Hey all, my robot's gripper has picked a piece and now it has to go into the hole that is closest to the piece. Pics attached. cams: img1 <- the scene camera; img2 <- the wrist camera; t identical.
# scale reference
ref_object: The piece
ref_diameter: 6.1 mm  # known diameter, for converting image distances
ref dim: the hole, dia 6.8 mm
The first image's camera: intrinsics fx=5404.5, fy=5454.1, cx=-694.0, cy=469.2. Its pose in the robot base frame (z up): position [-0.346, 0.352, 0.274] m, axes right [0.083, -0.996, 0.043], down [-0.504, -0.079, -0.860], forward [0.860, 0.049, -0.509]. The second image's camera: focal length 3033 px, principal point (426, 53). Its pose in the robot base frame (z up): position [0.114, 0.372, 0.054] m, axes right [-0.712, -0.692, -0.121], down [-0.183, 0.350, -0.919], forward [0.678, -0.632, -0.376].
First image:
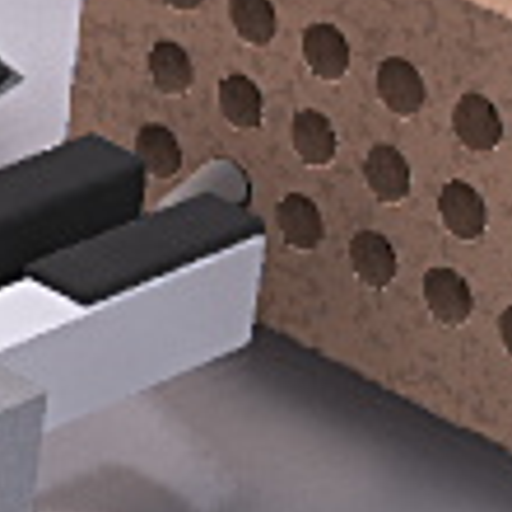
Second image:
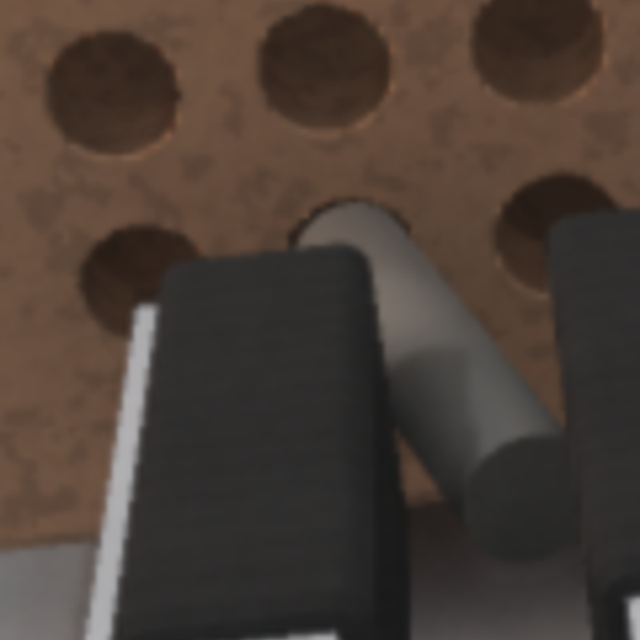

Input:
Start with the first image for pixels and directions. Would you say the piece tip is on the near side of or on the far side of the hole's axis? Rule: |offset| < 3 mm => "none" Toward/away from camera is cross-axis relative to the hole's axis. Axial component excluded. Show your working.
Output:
The first image: tip at (222, 183), hole at (227, 186)
The second image: tip at (350, 258), hole at (353, 262)
Let g be the gap along the axis, d the offset away from the first image's camera, and s the offset downward in the first image
s ≈ -0.6 mm
In the first image it looks 0.4 mm out along the axis: 0.7 g + 0.71 d = 0.4
In the second image it looks -0.1 mm across the axis (right is positive): -0.68 d + 0.74 s = -0.1
Solving: g = 1.1 mm, d = -0.5 mm
Answer: none

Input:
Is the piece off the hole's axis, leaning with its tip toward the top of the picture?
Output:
Yes

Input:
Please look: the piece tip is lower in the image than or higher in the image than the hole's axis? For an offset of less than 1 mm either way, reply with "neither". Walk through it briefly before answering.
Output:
Tip at (222, 183), hole at (227, 186)
Gap along the axis ≈ 1.0 mm
Pushed straight in, it lands at (228, 181)
Its miss has a component of 5.0 px toward the top of the picture
Scale that way ≈ 8.64 px/mm
Offset = 5.0 / 8.64 = 0.6 mm
Answer: neither

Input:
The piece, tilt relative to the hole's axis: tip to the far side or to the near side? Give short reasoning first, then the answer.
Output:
If it were straight, the piece would be seen about 45° from end-on
It's seen about 32° from end-on
Its rear end leans 45 - 32 = 13° to the near side, so its tip points to the far side
Answer: Far side
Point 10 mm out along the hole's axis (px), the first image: (170, 210)
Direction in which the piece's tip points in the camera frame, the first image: [0.54, -0.38, 0.75]
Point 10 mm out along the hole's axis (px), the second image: (352, 352)
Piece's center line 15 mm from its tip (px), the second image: (437, 374)
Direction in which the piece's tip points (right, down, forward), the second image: [-0.29, -0.30, 0.91]
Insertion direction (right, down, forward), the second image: [-0.02, -0.38, 0.93]
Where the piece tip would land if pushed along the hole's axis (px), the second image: (350, 249)
